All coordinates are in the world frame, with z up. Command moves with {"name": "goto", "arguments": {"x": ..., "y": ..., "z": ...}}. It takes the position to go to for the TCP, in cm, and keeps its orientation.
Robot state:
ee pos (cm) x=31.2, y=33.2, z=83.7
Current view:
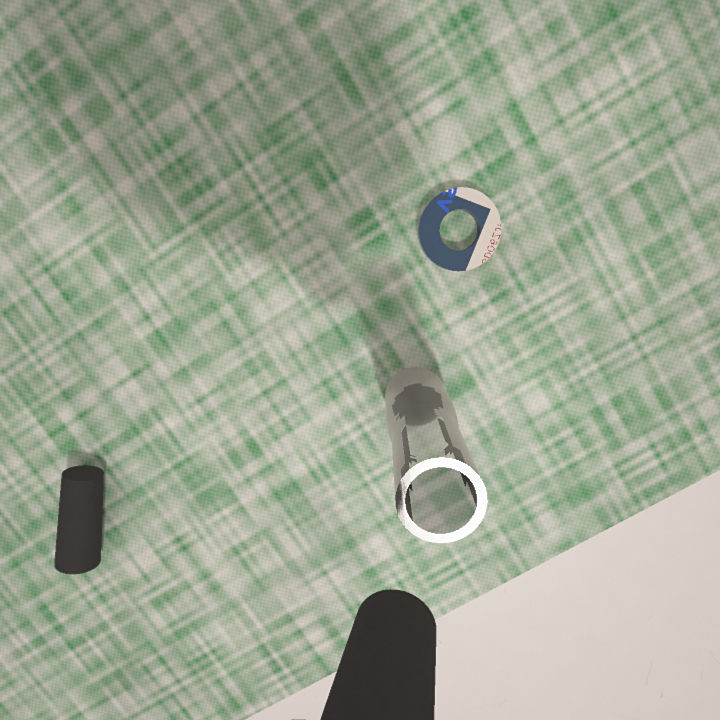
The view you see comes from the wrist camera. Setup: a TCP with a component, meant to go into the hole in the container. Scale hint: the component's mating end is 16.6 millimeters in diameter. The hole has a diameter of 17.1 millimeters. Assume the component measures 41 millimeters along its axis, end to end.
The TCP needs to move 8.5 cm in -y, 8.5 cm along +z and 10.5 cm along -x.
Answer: {"name": "goto", "arguments": {"x": 20.7, "y": 24.7, "z": 92.2}}

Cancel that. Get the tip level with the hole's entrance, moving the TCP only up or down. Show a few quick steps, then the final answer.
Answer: Now at x=31.2, y=33.2, z=83.7
Move by x=0.0, y=0.0, z=-2.9
x: 31.2 + 0.0 = 31.2
y: 33.2 + 0.0 = 33.2
z: 83.7 - 2.9 = 80.8
Answer: {"name": "goto", "arguments": {"x": 31.2, "y": 33.2, "z": 80.8}}
